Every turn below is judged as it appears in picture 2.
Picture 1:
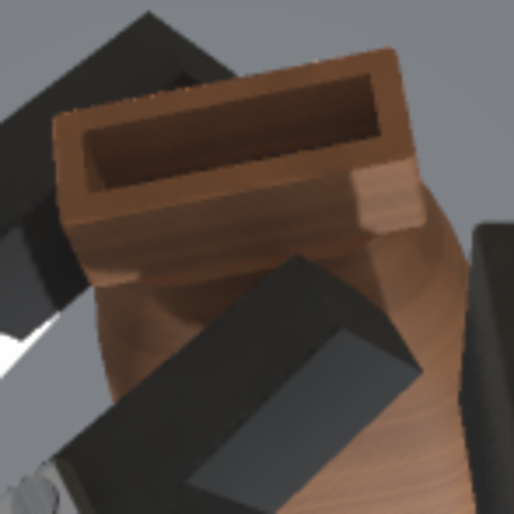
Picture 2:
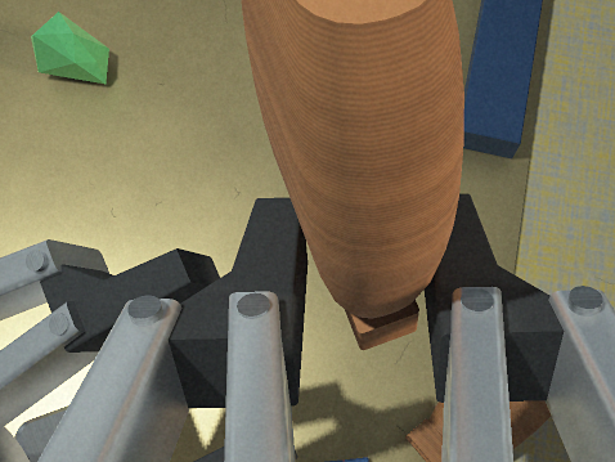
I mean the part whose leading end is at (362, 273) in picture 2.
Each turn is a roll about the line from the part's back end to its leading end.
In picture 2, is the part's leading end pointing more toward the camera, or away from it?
Away
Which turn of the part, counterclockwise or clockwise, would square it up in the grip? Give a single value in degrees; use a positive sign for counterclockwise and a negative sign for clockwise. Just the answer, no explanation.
-19
